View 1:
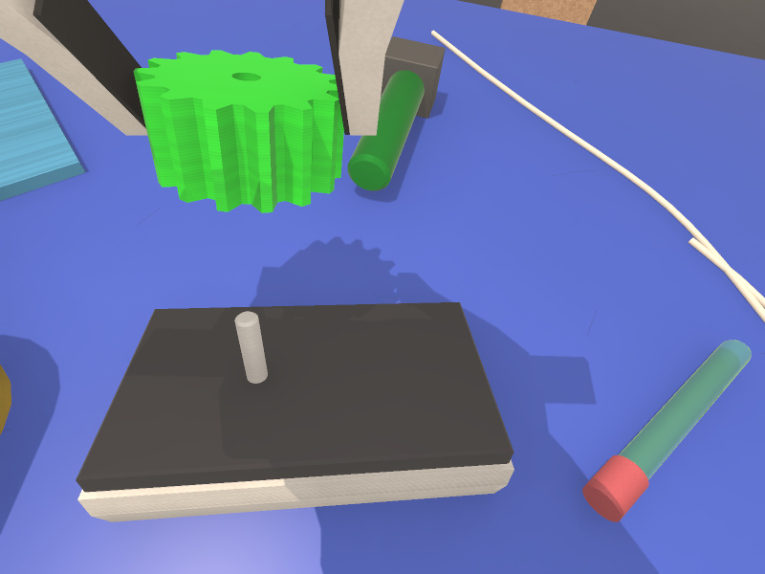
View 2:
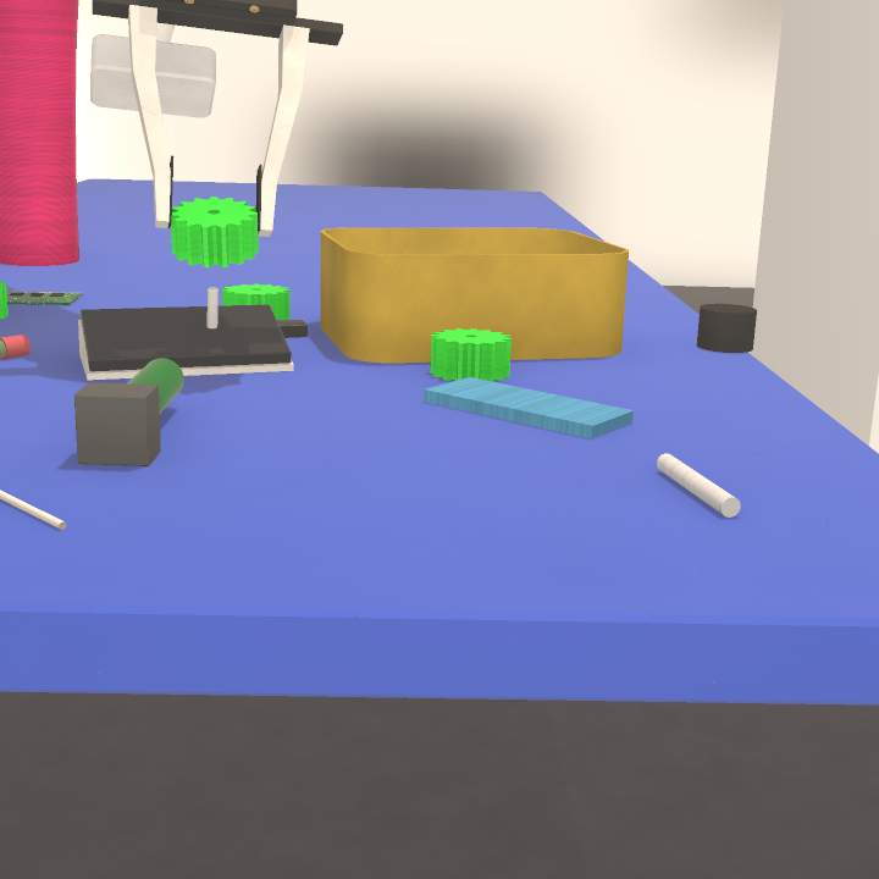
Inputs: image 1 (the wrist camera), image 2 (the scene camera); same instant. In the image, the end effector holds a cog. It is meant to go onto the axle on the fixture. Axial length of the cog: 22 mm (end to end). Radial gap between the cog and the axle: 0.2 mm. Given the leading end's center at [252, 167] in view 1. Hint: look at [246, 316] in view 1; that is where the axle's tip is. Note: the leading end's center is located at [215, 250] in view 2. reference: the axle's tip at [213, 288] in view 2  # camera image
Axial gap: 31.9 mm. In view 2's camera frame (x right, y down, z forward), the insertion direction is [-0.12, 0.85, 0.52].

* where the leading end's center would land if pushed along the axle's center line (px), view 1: [266, 267]
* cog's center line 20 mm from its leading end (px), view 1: [247, 84]
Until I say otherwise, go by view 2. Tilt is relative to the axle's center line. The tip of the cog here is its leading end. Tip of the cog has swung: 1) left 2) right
2
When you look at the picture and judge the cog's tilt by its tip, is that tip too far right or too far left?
The tip is too far right.
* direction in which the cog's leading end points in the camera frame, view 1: [-0.13, 0.76, 0.63]
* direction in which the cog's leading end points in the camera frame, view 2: [-0.05, 0.85, 0.52]
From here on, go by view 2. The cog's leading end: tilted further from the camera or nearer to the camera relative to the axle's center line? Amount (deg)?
nearer, 1 deg
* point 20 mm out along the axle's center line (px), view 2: [214, 255]
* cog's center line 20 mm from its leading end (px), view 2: [214, 214]
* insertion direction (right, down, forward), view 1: [-0.06, 0.78, 0.62]
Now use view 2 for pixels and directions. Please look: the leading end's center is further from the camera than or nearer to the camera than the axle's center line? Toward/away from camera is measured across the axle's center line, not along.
nearer
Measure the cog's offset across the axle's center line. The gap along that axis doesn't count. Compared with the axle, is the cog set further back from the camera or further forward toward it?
Further forward
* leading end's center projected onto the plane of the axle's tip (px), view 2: [214, 305]
